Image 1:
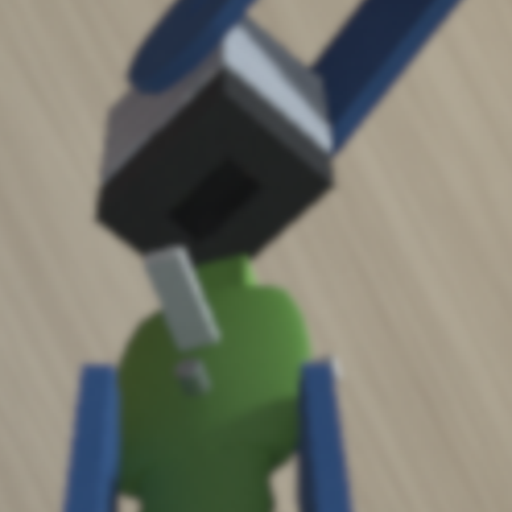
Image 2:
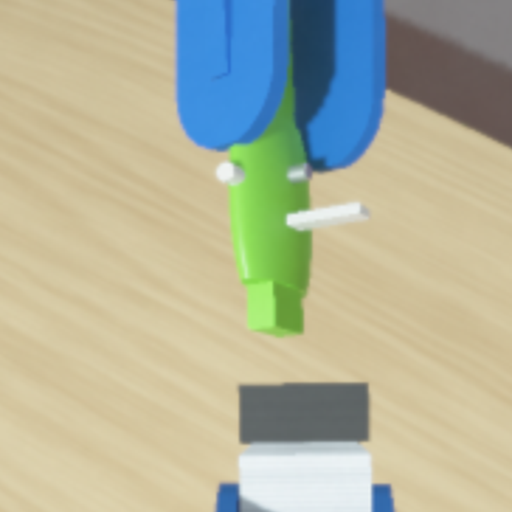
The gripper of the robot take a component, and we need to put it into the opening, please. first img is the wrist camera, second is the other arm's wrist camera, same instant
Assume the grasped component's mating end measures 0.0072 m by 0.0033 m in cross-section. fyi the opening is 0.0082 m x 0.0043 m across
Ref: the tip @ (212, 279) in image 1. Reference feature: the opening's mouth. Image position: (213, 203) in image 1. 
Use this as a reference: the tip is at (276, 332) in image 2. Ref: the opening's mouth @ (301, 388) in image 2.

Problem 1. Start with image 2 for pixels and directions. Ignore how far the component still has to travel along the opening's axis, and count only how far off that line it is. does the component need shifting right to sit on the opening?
yes
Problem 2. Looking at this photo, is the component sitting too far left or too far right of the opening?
It's sitting too far left.
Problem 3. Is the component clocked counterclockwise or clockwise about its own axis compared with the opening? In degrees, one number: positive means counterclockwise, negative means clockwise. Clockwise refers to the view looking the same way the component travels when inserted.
-28
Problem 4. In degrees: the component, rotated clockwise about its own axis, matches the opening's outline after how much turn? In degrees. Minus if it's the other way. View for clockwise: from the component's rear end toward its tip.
-28
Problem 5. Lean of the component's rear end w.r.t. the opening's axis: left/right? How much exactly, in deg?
left, 1°
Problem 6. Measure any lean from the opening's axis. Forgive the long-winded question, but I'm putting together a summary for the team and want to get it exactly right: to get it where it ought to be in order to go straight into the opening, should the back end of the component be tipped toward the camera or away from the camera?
Toward
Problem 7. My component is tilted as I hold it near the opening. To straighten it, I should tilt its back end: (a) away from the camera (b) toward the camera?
b
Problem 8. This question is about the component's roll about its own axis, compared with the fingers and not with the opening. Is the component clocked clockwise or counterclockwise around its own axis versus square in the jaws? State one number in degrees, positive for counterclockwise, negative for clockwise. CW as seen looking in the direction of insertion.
18
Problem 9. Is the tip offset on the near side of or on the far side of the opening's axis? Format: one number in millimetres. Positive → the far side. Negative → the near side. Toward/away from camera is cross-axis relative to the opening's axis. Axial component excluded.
2.8
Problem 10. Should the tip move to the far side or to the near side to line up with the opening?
near side
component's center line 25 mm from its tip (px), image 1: (205, 473)
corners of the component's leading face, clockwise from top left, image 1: (167, 274), (246, 253), (258, 283), (180, 303)
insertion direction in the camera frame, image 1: [-0.02, -0.61, 0.80]
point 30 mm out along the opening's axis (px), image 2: (296, 124)
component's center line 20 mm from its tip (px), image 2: (270, 163)
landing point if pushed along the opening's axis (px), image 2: (277, 390)
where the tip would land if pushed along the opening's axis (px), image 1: (212, 240)
